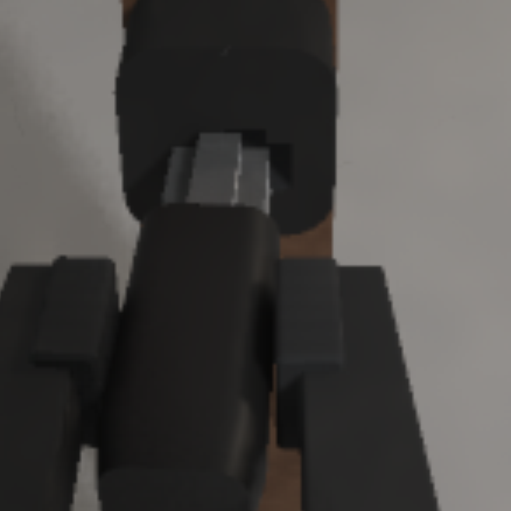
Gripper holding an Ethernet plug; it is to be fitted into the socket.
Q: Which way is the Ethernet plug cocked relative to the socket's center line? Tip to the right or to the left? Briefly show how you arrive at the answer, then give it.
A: Tip at [222, 168]
50 mm back along its center line: [177, 490]
If it were straight, that would be at [205, 493]
The difference has a component of 27.8 px to the left
At about 11.31 px/mm, that's 27.8 / 11.31 = 2.5 mm
Its rear end leans asin(2.5 / 50) = 3° that way, so its tip points to the right
Answer: Right

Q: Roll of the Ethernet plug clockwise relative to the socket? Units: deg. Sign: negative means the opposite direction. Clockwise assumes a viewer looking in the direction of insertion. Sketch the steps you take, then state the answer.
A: Across its tip, its midline runs from [175, 167] to [270, 170]
Matched to the socket, that would run from [175, 167] to [270, 170]
So it's rolled about 0°
Answer: 0

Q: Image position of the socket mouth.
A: [243, 167]

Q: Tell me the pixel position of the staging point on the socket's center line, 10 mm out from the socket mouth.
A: [242, 217]

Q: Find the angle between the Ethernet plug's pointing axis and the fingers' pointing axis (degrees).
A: 4 degrees

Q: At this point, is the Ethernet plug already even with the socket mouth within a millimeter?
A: Yes

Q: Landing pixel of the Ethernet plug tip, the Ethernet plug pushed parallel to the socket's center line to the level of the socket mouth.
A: [222, 166]
